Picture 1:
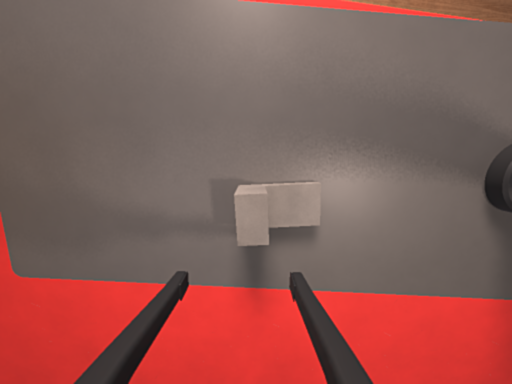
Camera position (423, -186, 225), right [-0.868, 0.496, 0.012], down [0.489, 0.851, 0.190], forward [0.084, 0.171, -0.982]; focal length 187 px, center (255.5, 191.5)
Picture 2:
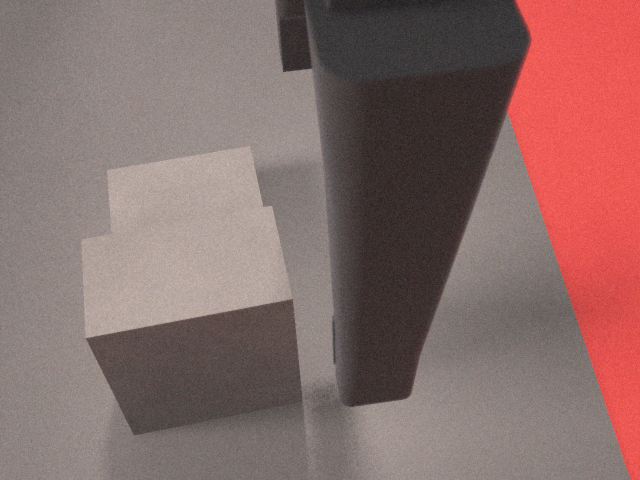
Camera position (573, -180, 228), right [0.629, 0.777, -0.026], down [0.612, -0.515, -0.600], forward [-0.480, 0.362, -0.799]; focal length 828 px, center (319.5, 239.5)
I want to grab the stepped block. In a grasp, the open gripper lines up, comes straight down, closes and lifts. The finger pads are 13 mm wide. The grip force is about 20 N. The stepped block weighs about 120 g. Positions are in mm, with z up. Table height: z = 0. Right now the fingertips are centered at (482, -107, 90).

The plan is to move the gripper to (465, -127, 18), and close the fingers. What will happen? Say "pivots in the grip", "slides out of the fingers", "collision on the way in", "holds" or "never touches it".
holds

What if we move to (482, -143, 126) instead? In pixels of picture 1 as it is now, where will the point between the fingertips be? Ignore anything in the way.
(202, 272)

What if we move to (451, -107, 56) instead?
(269, 242)
